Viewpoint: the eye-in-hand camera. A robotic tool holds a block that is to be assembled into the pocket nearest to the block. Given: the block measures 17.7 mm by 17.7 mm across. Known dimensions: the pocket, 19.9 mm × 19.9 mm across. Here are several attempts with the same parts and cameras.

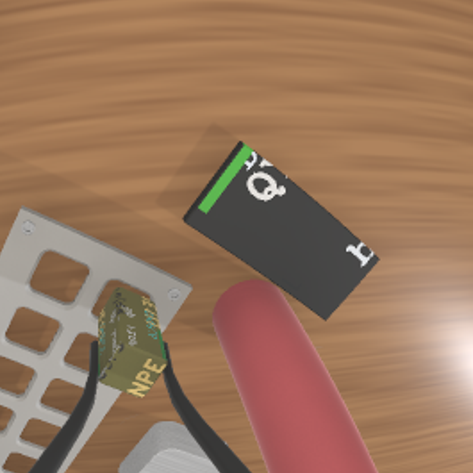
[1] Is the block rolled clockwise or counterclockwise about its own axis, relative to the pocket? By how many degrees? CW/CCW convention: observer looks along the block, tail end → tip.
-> counterclockwise, 0.7°
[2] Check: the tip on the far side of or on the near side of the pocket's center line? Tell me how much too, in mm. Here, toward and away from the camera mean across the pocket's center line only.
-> near side, 2.9 mm
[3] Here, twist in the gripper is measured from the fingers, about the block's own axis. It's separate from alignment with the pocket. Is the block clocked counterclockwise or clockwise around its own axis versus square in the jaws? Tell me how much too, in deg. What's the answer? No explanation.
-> clockwise, 26.1°
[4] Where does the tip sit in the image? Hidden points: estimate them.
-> [126, 311]
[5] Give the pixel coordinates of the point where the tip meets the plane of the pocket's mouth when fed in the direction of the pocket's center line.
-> [125, 301]

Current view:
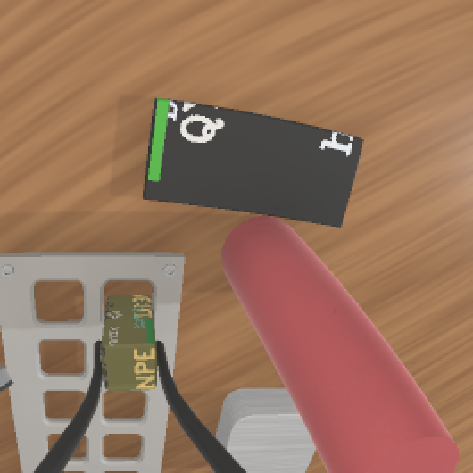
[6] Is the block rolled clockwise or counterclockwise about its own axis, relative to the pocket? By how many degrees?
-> counterclockwise, 4.7°
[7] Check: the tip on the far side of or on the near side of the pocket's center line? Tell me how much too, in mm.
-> far side, 0.6 mm
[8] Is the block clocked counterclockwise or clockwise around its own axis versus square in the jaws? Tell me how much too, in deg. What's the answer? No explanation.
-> counterclockwise, 4.6°
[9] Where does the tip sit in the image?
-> [129, 314]
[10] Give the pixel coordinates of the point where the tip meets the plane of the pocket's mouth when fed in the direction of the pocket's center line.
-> [128, 305]

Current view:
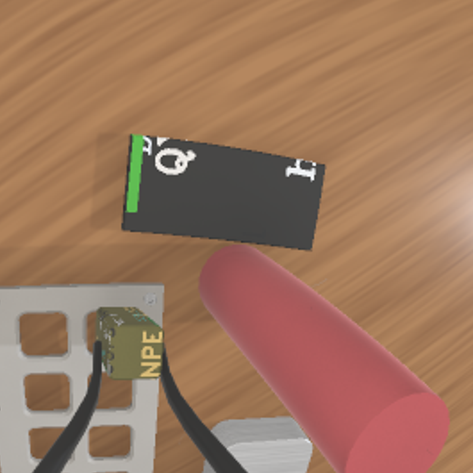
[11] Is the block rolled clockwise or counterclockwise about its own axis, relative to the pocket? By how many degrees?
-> clockwise, 2.9°
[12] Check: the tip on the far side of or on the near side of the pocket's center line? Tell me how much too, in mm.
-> near side, 5.0 mm
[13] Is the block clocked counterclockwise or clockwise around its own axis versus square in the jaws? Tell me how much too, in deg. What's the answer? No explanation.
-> clockwise, 1.7°
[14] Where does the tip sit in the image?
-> [117, 328]
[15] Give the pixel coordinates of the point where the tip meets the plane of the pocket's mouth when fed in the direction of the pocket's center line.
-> [116, 322]

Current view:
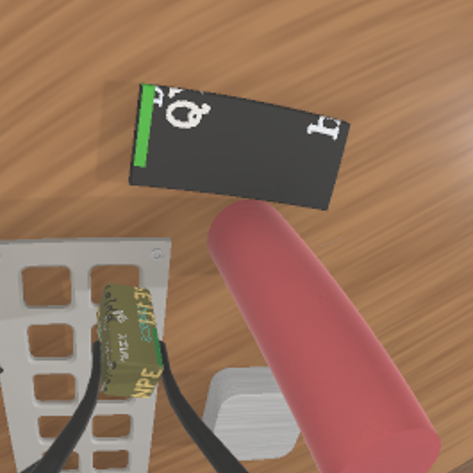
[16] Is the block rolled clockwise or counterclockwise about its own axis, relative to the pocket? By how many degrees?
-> clockwise, 12.1°
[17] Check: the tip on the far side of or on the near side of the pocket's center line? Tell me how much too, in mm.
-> near side, 1.0 mm
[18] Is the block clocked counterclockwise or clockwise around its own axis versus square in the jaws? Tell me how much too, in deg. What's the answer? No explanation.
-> clockwise, 12.5°
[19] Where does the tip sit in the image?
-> [122, 302]
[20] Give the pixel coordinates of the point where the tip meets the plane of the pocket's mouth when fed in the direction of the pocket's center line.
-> [120, 285]

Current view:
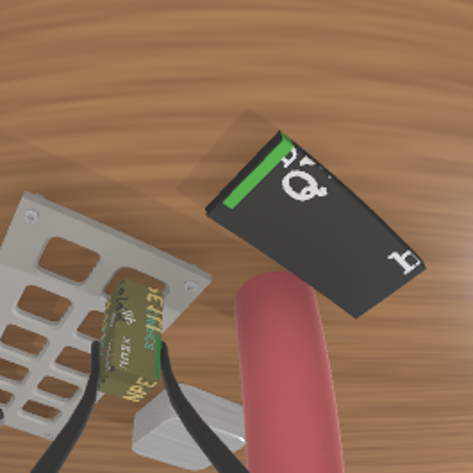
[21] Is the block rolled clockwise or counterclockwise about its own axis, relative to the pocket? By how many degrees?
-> counterclockwise, 4.1°
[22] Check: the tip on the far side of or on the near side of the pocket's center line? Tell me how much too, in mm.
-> near side, 0.2 mm
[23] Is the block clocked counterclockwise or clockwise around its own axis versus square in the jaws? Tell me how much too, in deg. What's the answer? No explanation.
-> clockwise, 20.5°
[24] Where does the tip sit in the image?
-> [134, 297]
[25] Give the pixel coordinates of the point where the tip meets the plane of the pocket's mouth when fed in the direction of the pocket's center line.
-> [134, 292]

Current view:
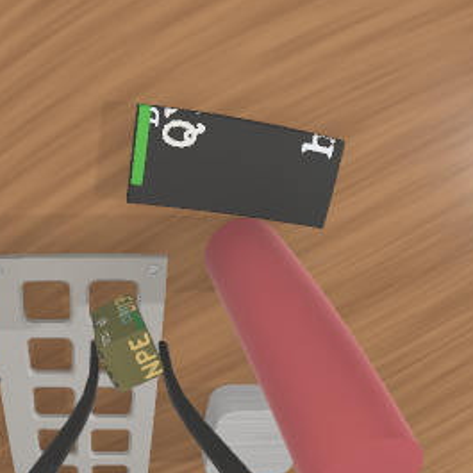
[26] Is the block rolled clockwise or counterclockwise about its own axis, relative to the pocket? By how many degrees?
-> counterclockwise, 24.5°
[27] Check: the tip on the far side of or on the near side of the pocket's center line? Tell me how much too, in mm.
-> far side, 0.4 mm
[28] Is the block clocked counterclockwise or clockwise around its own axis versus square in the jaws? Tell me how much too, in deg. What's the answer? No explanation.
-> counterclockwise, 24.9°
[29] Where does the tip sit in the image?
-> [119, 320]
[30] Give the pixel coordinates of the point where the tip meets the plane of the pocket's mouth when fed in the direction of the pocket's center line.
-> [118, 304]
